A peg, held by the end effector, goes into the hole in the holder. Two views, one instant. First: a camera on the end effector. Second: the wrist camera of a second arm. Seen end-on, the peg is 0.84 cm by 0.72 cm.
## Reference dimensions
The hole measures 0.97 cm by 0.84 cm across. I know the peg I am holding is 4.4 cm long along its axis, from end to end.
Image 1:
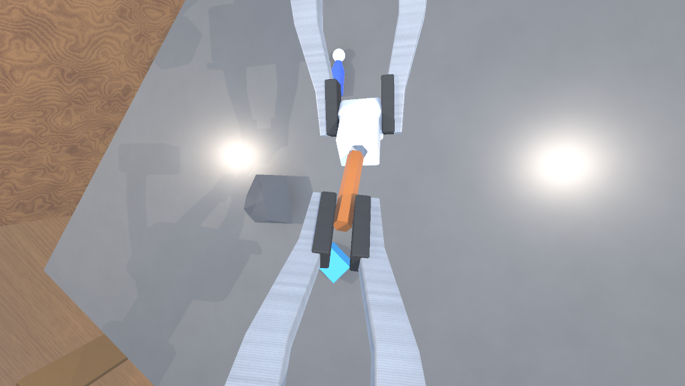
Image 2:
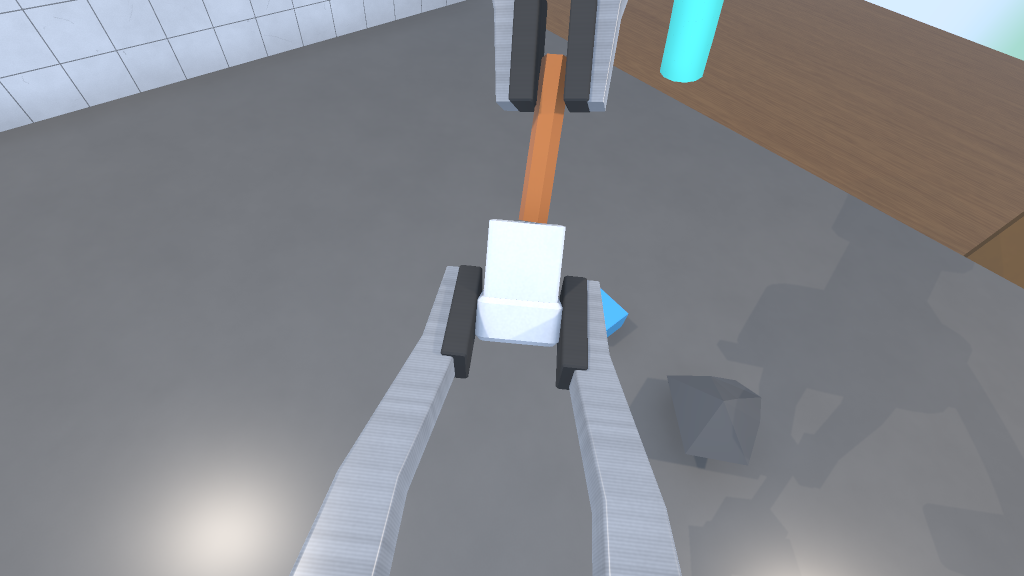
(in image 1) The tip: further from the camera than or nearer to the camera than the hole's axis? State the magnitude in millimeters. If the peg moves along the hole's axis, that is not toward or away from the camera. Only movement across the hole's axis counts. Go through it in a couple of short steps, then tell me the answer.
Image 1: tip at [355, 155], hole at [358, 151]
Image 2: tip at [532, 221], hole at [527, 222]
Let g be the gap along the axis, d the offset away from image 1's camera, and s the offset to the right in image 1
s ≈ -1.0 mm
In image 1 it looks 2.2 mm out along the axis: 0.65 g + 0.76 d = 2.2
In image 2 it looks 0.4 mm out along the axis: 1.0 g + 0.02 d = 0.4
Solving: g = 0.3 mm, d = 2.6 mm
Answer: further, 2.6 mm
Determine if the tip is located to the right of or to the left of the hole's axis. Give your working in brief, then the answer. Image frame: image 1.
Tip at [355, 155], hole at [358, 151]
Gap along the axis ≈ 0.4 mm
Pushed straight in, it lands at [355, 155]
Its miss has a component of 2.0 px to the left
Scale that way ≈ 1.97 px/mm
Offset = 2.0 / 1.97 = 1.0 mm
Answer: left
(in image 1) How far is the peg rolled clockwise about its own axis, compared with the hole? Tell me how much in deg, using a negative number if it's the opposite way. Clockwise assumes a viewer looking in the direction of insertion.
12
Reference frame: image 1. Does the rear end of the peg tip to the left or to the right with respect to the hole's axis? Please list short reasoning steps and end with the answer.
Tip at [355, 155]
30 mm back along its center line: [346, 200]
If it were straight, that would be at [350, 200]
The difference has a component of 3.6 px to the left
At about 2.24 px/mm, that's 3.6 / 2.24 = 1.6 mm
Its rear end leans asin(1.6 / 30) = 3° that way, so its tip points to the right
Answer: left
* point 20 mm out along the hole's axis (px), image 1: [355, 180]
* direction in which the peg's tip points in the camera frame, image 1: [0.16, -0.74, 0.65]
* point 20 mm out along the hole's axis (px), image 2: [534, 149]
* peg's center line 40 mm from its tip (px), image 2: [554, 74]
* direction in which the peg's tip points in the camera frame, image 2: [-0.14, 0.97, 0.17]
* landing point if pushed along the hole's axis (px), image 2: [532, 222]
